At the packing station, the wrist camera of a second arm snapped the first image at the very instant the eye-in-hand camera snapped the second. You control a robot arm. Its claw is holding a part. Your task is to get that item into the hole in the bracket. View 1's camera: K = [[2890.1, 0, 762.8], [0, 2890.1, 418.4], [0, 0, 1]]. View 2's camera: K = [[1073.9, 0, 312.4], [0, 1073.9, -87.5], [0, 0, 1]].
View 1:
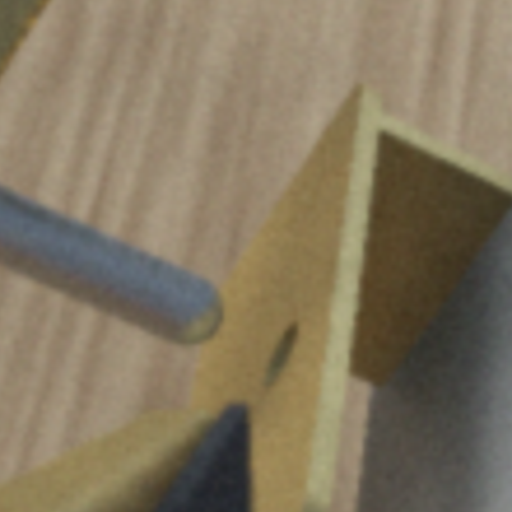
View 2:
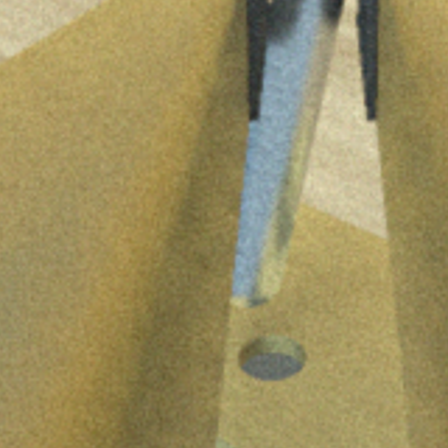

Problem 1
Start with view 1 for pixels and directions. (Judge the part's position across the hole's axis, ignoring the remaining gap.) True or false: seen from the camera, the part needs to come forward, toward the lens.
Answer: False
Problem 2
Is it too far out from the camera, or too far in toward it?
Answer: Too far in toward the camera, 3.2 mm.
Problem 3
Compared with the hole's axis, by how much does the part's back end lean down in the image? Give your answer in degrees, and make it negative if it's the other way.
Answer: -0.3
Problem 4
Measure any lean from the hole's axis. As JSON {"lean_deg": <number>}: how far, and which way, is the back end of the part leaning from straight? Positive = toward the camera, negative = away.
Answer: {"lean_deg": -11.5}
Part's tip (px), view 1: (220, 325)
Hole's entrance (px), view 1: (281, 355)
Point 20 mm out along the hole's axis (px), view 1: (109, 277)
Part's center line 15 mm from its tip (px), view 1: (87, 265)
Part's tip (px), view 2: (243, 299)
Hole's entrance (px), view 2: (271, 357)
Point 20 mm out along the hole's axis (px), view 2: (270, 206)
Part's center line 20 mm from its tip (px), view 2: (275, 147)
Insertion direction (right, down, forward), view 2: [0.00, 0.96, 0.27]
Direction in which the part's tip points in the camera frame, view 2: [-0.20, 0.94, 0.27]
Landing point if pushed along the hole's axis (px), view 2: (244, 358)
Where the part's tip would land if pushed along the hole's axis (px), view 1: (288, 355)
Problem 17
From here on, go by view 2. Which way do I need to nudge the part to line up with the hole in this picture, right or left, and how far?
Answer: Right, 3.3 mm
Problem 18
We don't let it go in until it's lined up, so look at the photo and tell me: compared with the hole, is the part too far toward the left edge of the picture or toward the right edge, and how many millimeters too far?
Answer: Toward the left edge, 3.3 mm
